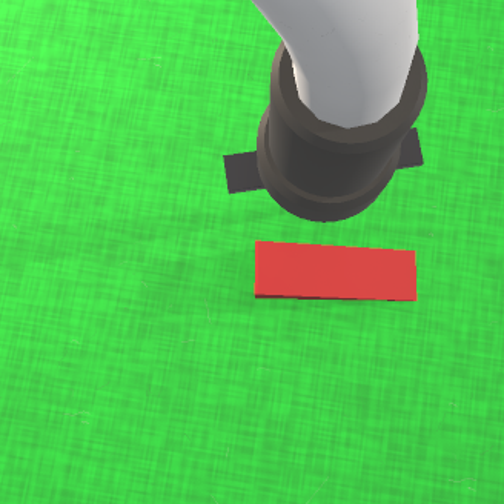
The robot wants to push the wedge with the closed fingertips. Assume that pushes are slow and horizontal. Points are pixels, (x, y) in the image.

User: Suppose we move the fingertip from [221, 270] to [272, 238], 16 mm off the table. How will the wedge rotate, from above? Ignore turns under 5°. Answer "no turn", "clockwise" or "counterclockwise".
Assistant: clockwise
